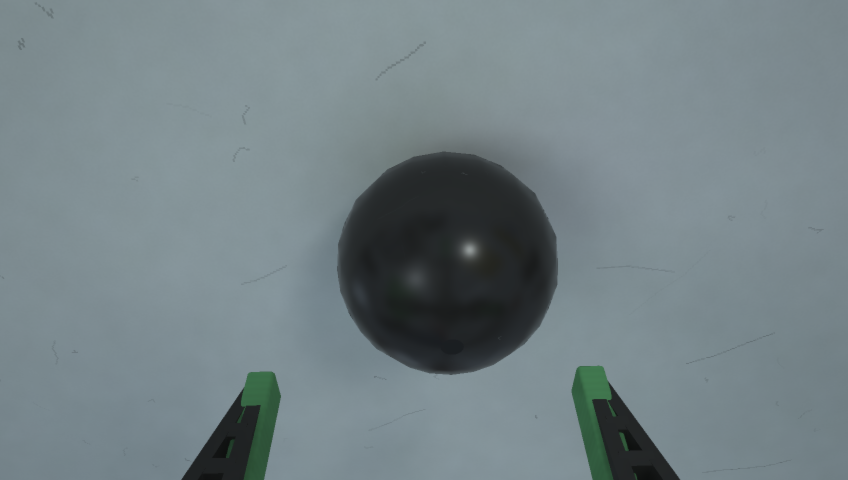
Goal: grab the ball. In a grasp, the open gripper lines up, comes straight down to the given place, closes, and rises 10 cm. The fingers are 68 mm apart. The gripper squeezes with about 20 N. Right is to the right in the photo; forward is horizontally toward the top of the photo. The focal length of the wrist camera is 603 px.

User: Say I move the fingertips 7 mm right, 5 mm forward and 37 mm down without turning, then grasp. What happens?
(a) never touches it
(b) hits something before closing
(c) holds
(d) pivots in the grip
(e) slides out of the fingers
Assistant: c

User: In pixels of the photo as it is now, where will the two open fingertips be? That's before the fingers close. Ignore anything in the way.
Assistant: [325, 258] and [574, 254]

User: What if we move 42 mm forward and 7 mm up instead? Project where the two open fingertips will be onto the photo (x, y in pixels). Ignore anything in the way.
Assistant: [234, 270] and [619, 263]

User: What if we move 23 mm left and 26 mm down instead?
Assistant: [208, 303] and [466, 299]
